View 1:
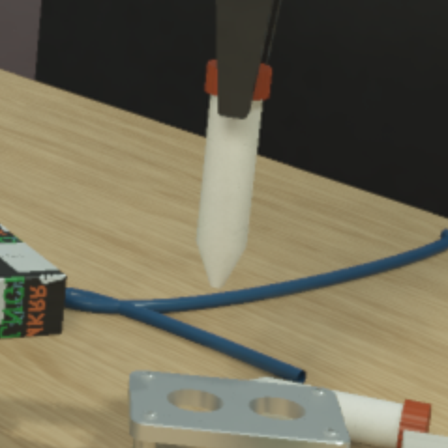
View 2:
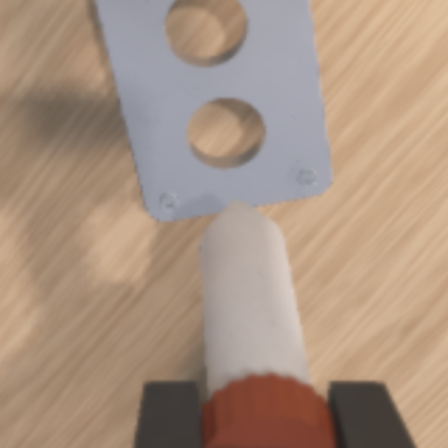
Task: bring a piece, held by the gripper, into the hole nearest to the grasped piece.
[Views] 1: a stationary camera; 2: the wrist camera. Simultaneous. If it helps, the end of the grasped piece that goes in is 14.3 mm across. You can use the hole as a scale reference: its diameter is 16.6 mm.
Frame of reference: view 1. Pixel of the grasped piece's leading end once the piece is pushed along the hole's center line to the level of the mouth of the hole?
(204, 401)
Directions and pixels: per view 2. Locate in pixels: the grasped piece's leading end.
(237, 208)
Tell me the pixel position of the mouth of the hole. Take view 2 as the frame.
(225, 133)
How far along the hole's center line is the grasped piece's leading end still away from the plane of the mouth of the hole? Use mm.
35.4 mm
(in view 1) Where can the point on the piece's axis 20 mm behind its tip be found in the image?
(223, 219)
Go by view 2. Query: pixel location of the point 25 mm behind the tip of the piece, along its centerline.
(247, 288)
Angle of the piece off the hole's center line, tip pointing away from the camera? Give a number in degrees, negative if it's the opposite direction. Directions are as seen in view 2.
0
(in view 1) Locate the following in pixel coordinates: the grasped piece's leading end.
(216, 285)
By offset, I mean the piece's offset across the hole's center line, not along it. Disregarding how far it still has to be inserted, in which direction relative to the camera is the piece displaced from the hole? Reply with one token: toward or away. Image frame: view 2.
toward
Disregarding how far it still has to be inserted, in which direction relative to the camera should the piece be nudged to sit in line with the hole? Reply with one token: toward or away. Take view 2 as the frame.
away
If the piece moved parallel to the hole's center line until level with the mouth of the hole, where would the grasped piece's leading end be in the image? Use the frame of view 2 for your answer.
(226, 122)
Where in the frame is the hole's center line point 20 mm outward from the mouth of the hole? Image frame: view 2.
(231, 180)
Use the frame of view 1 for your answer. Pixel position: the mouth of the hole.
(195, 400)
